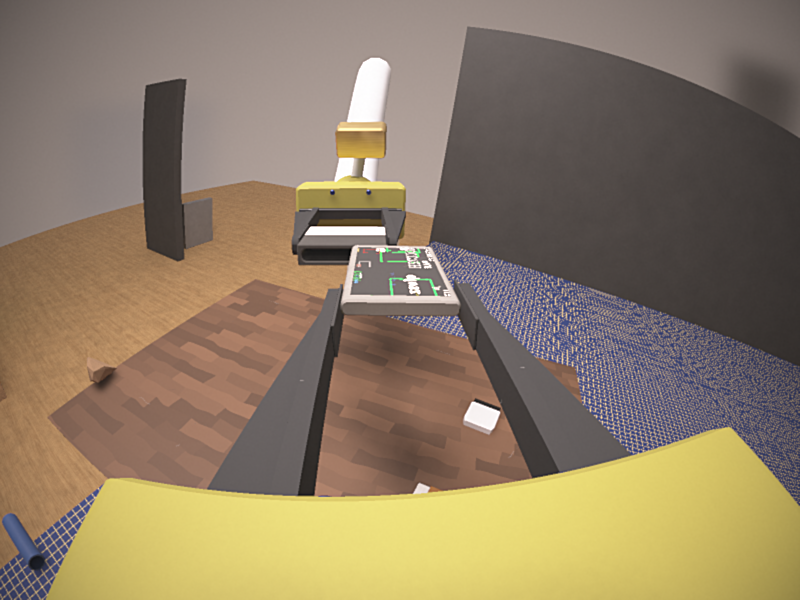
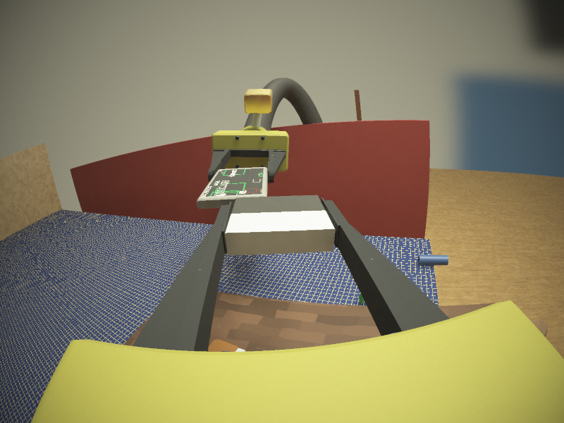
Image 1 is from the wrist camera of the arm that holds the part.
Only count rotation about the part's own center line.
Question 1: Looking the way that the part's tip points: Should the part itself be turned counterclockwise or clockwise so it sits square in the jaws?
counterclockwise
